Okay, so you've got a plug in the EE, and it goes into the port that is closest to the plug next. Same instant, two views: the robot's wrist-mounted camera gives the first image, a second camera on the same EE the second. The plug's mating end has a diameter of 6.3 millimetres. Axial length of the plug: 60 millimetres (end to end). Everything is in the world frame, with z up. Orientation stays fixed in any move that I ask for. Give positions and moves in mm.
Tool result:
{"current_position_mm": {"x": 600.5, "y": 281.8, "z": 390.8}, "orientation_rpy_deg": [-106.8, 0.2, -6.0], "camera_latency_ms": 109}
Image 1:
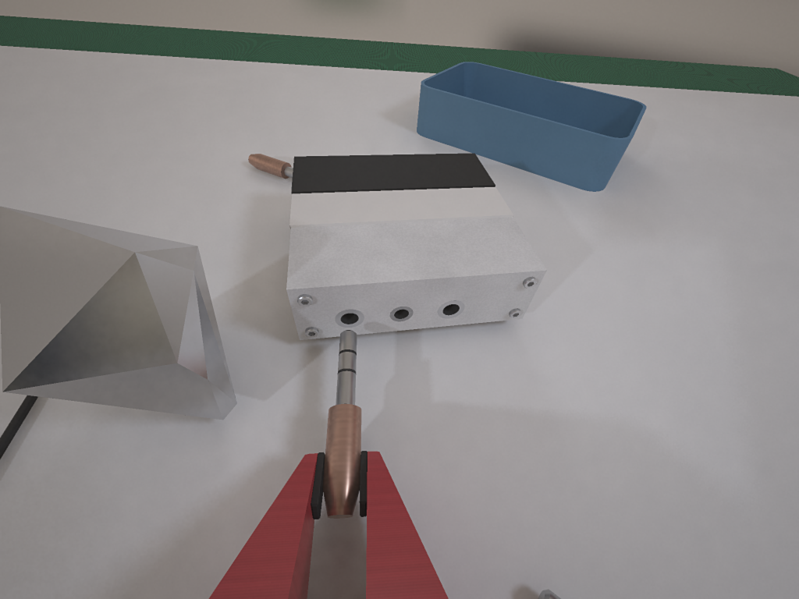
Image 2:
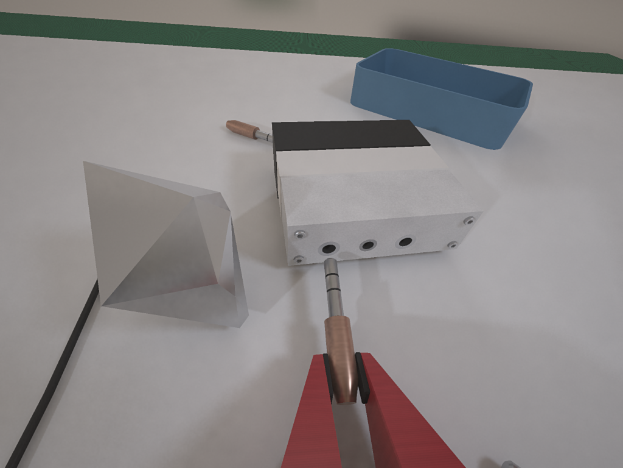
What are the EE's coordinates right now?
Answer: {"x": 600.5, "y": 281.8, "z": 390.8}
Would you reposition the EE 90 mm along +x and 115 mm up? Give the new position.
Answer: {"x": 690.5, "y": 281.8, "z": 505.8}
